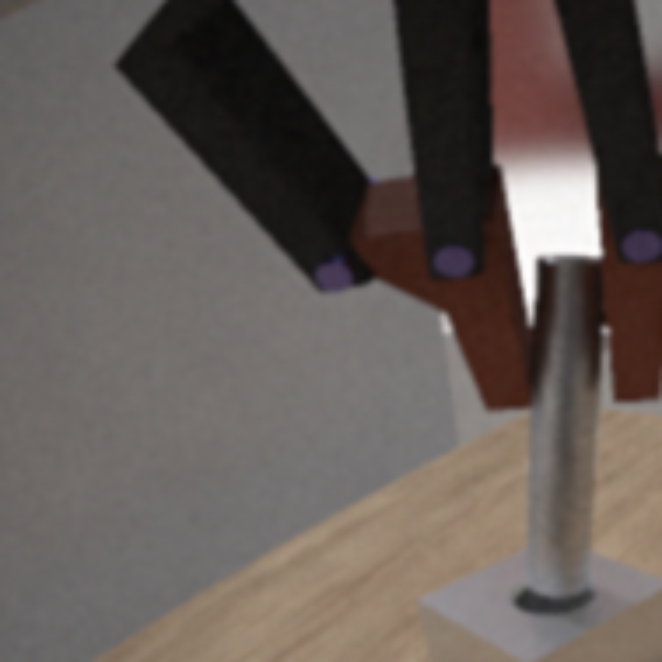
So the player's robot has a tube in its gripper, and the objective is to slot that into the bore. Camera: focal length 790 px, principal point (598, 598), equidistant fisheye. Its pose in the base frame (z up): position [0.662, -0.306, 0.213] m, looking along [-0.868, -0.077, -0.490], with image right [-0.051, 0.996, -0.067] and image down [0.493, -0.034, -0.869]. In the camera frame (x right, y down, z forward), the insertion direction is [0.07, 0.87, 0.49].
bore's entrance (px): (553, 592)
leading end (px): (557, 581)
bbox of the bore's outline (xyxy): [514, 574, 591, 611]
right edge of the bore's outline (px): (591, 587)
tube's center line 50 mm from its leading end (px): (571, 275)
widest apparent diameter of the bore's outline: 77 px
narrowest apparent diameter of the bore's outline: 37 px
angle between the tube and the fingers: 32°
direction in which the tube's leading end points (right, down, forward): [-0.06, 0.87, 0.49]
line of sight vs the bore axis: 61°
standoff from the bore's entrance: 0.0020 m
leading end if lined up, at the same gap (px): (552, 581)
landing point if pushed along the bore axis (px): (558, 591)
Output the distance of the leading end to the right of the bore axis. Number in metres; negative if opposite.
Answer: +0.0009
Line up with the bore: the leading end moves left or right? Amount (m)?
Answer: left, 0.0009 m
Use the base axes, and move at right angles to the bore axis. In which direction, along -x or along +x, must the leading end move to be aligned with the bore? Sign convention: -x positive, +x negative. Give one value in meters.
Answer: 0.0000
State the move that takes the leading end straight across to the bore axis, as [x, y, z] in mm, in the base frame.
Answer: [0.0, -0.9, 0.0]
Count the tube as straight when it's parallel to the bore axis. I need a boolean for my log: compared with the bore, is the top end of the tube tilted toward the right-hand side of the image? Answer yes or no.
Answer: yes
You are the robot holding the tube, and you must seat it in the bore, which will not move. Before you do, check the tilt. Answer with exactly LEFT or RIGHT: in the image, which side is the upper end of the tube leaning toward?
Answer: RIGHT
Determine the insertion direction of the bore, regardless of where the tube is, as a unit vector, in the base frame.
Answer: [0.00, 0.00, -1.00]
